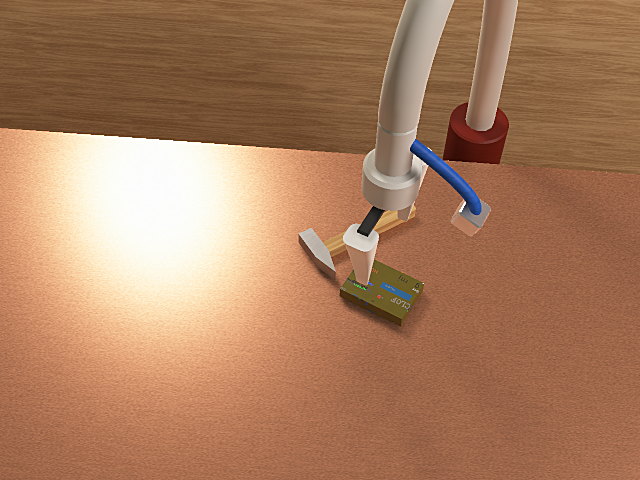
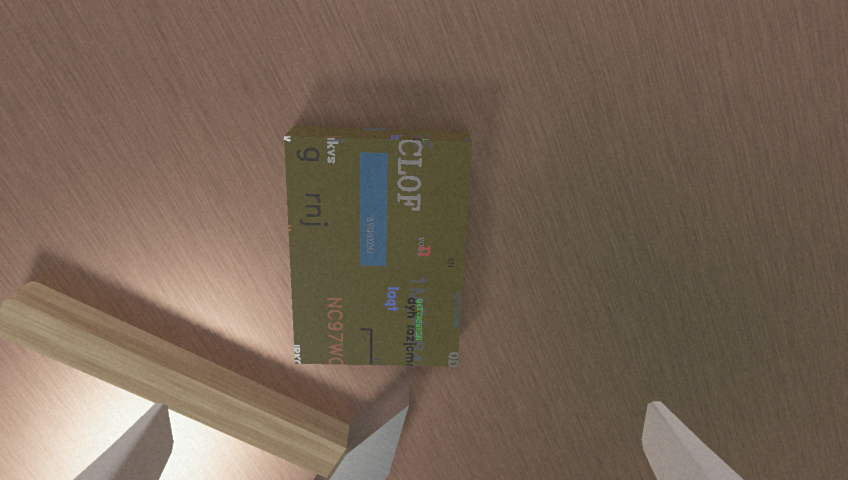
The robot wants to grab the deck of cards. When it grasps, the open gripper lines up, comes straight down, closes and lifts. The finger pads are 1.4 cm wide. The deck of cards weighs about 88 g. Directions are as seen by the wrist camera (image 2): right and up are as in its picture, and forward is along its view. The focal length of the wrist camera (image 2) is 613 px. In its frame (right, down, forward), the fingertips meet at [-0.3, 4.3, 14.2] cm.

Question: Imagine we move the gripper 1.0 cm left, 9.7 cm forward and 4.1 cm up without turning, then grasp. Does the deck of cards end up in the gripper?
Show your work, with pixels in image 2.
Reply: Open fingertips: [249, 243] and [530, 244]
Their height above the table: 0.7 cm
Way in: clear.
The fingers overlap it by 1.2 cm from their tips.
Width at the pads: 6.4 cm
Once gripped, the pads press on it head-on.
Weight: about 88 g
Center of mass: [378, 251], 0.2 cm horizontally from the middle of where it's gripped
The pads can hold that.
Answer: Yes.
